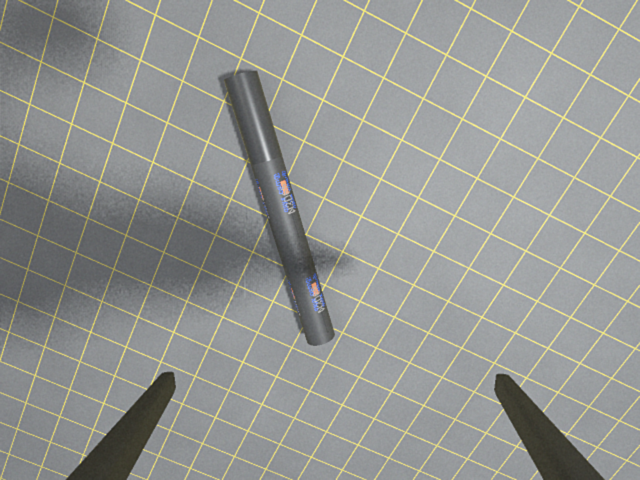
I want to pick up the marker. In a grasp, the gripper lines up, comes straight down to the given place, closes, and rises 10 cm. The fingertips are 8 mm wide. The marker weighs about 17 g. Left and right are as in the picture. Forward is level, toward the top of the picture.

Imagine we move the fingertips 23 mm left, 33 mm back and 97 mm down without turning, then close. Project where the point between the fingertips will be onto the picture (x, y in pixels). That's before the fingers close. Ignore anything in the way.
(290, 327)

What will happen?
It's held firmly, and lifts cleanly.
